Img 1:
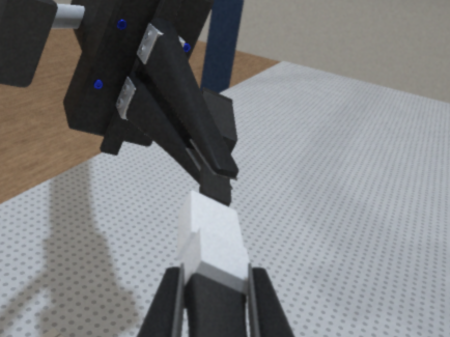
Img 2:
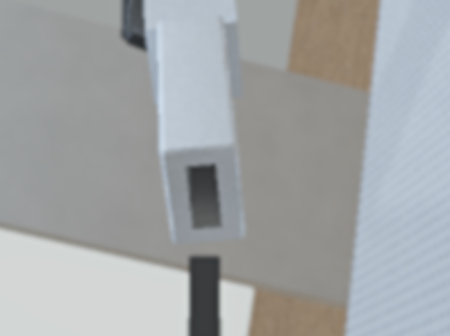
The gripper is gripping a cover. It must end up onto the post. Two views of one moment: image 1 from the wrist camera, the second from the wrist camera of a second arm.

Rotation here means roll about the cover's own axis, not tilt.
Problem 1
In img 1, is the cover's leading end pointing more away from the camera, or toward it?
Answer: Away
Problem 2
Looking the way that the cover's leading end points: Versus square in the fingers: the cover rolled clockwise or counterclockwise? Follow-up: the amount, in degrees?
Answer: 28 degrees clockwise
